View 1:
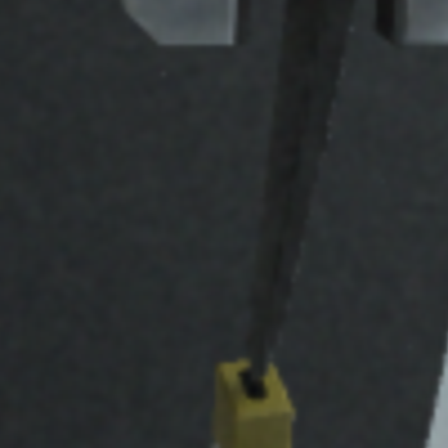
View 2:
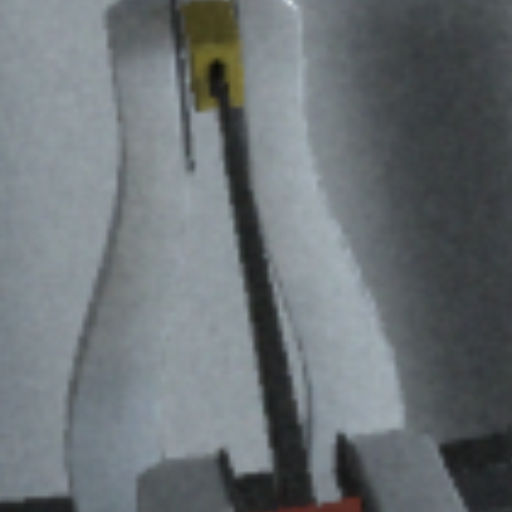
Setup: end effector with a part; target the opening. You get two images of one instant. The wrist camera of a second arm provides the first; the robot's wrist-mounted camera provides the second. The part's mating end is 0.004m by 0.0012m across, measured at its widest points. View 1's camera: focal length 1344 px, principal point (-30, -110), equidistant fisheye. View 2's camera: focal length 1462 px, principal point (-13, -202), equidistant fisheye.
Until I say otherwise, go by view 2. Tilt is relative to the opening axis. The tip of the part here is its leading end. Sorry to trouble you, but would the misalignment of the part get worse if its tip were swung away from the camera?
No
